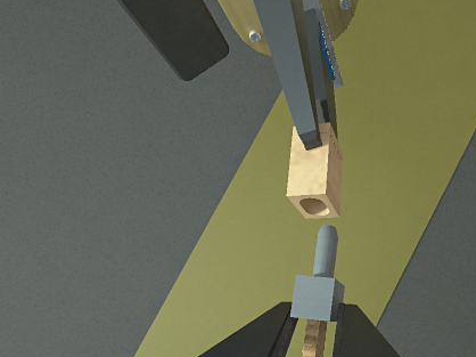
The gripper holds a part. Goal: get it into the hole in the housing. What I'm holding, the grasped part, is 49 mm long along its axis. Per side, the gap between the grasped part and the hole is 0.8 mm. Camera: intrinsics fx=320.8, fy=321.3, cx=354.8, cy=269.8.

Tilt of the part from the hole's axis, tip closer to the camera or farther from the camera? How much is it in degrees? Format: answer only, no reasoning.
6° closer
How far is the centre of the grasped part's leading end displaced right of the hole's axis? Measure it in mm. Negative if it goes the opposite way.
5
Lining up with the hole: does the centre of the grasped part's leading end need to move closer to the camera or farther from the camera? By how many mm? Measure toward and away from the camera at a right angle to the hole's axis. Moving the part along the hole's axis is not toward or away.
15 mm closer
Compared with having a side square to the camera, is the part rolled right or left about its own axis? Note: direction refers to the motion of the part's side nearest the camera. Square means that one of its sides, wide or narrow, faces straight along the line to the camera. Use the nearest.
Left
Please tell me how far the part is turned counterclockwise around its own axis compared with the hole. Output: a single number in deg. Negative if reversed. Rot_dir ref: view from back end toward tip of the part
-6
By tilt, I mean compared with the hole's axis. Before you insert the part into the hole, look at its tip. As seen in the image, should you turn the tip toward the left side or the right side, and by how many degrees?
The left side, 3 degrees
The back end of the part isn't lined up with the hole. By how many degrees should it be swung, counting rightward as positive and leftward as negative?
+3°
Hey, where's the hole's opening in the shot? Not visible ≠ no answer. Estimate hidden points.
[314, 207]
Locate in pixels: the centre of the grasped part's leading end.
[329, 228]
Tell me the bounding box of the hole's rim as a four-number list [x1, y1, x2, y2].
[299, 198, 329, 215]
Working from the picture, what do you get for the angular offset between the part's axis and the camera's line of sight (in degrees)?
75
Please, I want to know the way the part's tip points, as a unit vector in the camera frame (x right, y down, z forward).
[0.11, -0.98, 0.14]
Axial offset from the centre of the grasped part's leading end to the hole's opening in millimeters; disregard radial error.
1 mm
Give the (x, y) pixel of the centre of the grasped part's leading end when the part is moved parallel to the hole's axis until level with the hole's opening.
[329, 225]
